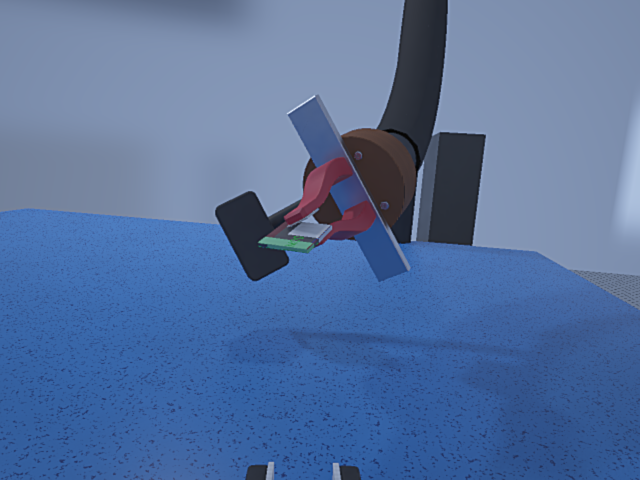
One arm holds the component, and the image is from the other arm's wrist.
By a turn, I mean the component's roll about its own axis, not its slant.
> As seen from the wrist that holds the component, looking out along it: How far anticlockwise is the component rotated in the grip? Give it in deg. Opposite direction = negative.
30.6

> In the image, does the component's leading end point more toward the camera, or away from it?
Toward
